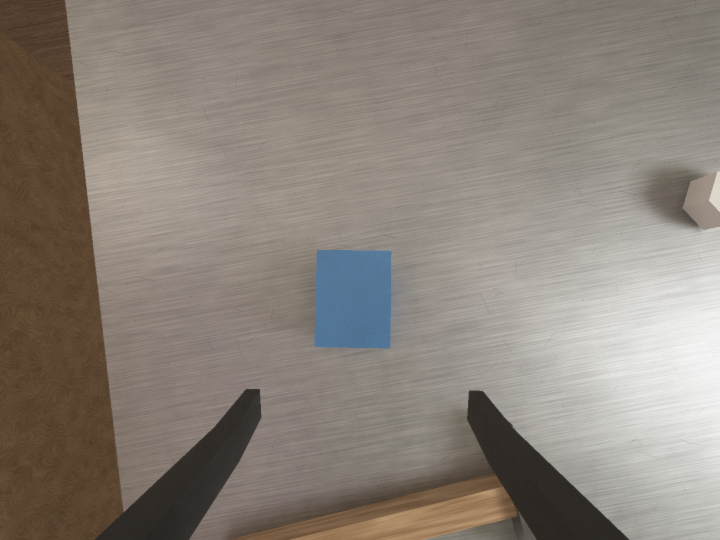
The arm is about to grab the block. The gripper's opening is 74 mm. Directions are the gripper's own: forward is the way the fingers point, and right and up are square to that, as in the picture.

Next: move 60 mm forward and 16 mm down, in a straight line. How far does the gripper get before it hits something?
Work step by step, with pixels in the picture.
Path of the gripper's tip: [363, 404] to [364, 369]
Height above the table: 133 mm to 72 mm
Nothing is in the way.
Answer: All the way

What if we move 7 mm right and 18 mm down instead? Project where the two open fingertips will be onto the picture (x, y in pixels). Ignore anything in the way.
[281, 448] and [483, 450]

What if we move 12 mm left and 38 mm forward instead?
[258, 358] and [417, 359]

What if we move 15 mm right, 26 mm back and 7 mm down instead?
[286, 477] and [547, 480]

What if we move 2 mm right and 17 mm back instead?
[252, 435] and [491, 437]

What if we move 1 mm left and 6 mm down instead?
[258, 419] and [464, 421]

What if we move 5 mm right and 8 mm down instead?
[276, 423] and [481, 425]
